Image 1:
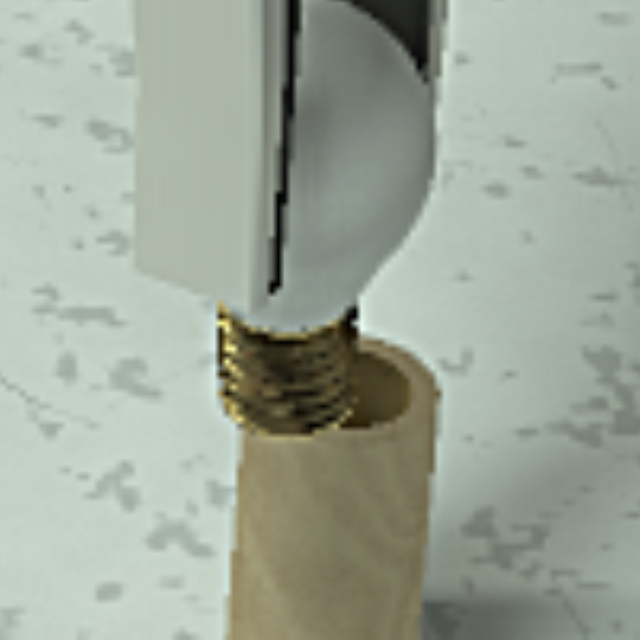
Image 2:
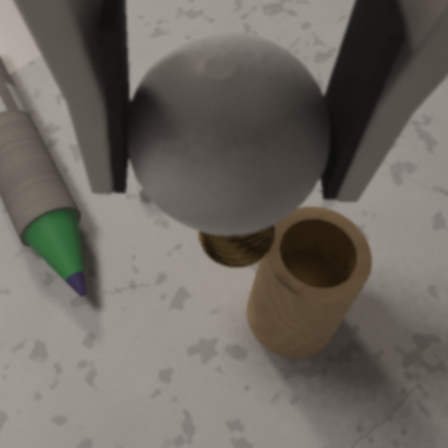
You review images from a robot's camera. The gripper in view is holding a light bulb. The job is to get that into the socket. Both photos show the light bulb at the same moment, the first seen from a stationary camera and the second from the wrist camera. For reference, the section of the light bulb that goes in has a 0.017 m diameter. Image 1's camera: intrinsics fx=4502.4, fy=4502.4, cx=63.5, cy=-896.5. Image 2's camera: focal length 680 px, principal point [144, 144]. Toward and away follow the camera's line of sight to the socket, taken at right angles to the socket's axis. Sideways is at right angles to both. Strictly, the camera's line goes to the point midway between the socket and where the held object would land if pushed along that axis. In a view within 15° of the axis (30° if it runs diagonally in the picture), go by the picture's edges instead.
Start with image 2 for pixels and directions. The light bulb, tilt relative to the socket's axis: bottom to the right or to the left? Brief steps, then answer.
Bottom at [236, 235]
50 mm back along its center line: [222, 89]
If it were straight, that would be at [268, 89]
The difference has a component of 43.1 px to the left
At about 6.26 px/mm, that's 43.1 / 6.26 = 6.9 mm
Its upper end leans asin(6.9 / 50) = 8° that way, so its bottom points to the right
Answer: Right
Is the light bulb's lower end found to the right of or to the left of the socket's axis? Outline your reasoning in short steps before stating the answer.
Bottom at [236, 235], socket at [318, 252]
Gap along the axis ≈ 10.6 mm
Pushed straight in, it lands at [231, 256]
Its miss has a component of 80.7 px to the left
Scale that way ≈ 4.42 px/mm
Offset = 80.7 / 4.42 = 18.3 mm
Answer: Left
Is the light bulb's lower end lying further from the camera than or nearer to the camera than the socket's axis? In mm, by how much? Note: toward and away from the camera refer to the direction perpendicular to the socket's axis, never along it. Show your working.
Image 2: bottom at [236, 235], socket at [318, 252]
Image 1: bottom at [287, 395], socket at [342, 387]
Let g be the gap along the axis, d the offset away from image 2's camera, and s the offset to the right in image 2
s ≈ -18.3 mm
In image 2 it looks -4.1 mm out along the axis: 0.49 g + 0.87 d + 0.1 s = -4.1
In image 1 it looks -1.7 mm out along the axis: 0.83 g + 0.38 d + 0.4 s = -1.7
Solving: g = 10.7 mm, d = -8.7 mm
Answer: Nearer, 8.7 mm
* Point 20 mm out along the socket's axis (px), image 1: [353, 248]
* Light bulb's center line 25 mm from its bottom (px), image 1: [287, 230]
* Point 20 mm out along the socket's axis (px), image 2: [337, 209]
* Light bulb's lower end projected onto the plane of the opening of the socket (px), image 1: [282, 471]
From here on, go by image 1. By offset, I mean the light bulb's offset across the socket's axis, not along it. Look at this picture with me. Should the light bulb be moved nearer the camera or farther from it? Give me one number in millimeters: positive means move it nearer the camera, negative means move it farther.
-19.1 mm
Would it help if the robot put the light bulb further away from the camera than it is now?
Yes
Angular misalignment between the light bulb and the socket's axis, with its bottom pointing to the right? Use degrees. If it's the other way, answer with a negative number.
4
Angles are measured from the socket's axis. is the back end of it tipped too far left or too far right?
left
